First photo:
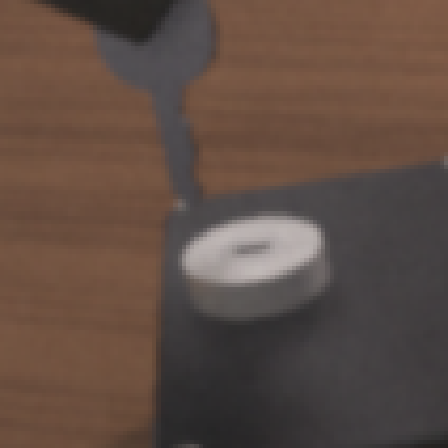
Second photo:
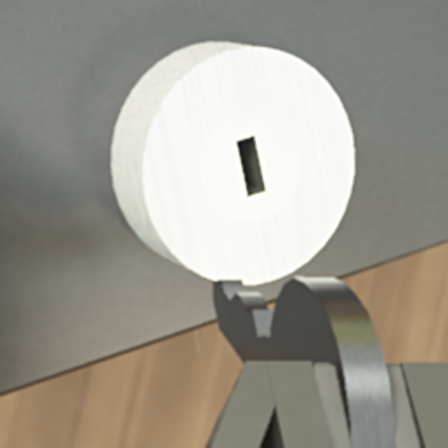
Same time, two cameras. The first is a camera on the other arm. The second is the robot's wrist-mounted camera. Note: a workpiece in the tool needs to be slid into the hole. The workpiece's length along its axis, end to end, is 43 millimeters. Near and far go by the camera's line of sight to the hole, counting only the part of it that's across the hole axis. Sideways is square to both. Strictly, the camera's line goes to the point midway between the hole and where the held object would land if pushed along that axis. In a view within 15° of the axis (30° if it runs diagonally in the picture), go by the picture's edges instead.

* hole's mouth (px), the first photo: (252, 249)
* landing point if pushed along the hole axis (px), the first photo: (201, 235)
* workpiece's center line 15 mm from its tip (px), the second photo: (264, 342)
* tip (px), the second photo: (223, 289)
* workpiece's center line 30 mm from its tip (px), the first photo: (158, 44)
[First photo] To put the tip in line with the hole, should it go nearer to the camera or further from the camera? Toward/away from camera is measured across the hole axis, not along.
nearer
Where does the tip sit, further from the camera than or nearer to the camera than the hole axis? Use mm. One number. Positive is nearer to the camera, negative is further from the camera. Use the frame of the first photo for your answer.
-10.0
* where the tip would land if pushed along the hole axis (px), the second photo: (192, 275)
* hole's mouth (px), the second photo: (250, 166)
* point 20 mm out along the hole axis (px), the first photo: (230, 150)
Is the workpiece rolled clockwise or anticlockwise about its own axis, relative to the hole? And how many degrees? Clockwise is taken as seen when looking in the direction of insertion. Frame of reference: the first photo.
clockwise, 13°
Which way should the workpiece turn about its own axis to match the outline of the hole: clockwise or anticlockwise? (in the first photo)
anticlockwise
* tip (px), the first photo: (193, 205)
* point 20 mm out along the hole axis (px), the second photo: (363, 200)
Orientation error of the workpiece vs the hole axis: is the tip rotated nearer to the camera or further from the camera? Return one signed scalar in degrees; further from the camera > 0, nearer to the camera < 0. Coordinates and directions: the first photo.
-16
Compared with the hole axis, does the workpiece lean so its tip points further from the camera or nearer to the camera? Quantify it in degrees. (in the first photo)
nearer, 16°
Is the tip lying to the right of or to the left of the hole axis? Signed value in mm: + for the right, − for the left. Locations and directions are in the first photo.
-8.5
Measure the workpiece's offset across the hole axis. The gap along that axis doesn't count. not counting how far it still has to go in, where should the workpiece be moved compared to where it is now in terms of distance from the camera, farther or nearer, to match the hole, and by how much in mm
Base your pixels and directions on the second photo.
farther, 2.2 mm
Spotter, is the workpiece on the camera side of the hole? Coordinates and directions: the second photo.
Yes
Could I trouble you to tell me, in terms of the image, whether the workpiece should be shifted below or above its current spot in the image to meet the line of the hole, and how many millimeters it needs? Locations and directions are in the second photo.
Above, 13.0 mm
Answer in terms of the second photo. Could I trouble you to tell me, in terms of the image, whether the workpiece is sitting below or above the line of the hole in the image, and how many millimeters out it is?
Below, 13.0 mm
